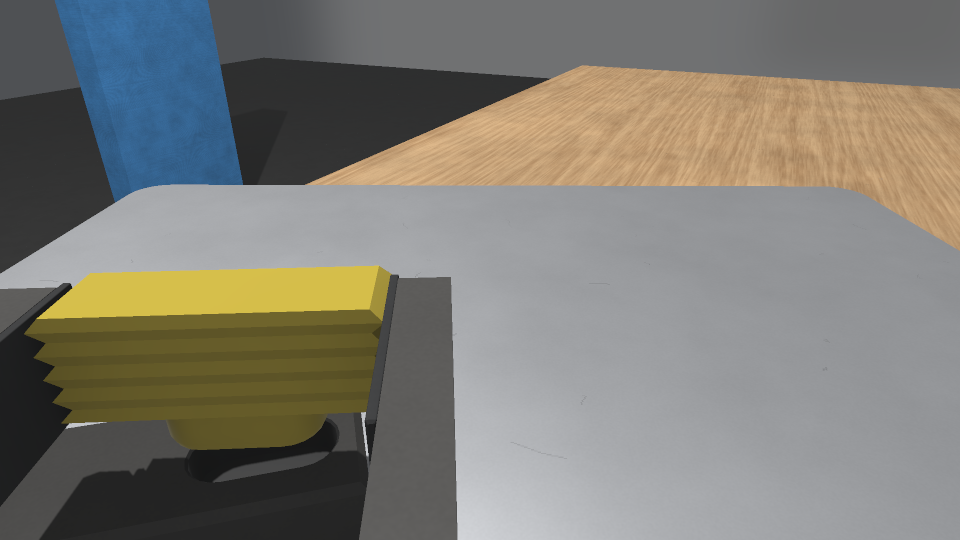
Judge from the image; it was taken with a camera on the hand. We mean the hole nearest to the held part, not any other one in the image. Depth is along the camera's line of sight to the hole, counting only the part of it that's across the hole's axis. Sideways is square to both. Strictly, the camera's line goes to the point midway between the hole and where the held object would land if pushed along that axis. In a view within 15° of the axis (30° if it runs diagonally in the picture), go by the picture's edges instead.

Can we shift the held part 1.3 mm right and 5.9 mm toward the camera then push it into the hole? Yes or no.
No. That move goes the wrong way. Turn the held part 11° counterclockwise, as seen from its rear end. Shift the held part 1.3 mm right and 5.9 mm away from the camera. Then push it straight in.

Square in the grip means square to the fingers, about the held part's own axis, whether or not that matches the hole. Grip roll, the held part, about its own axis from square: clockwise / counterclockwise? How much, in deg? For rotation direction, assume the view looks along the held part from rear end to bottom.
0°
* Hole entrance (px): (264, 446)
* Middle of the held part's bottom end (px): (252, 423)
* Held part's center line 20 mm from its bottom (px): (232, 338)
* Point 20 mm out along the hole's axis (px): (247, 371)
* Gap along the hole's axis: 11.7 mm
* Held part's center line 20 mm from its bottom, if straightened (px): (232, 338)
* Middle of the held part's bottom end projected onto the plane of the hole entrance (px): (262, 466)
